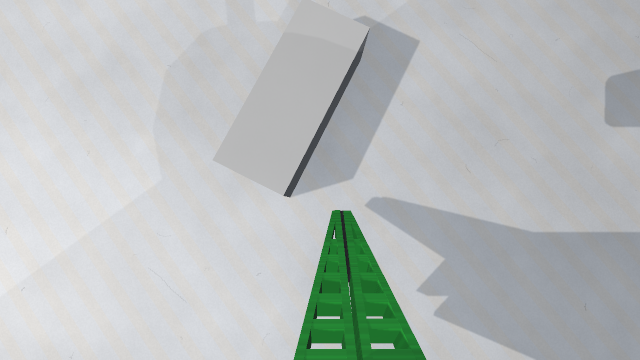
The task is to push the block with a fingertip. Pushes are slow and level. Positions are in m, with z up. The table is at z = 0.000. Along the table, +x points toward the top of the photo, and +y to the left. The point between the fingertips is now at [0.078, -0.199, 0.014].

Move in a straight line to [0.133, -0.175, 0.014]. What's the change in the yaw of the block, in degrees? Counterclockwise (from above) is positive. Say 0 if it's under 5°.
-20

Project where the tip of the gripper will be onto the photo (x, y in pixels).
[287, 96]
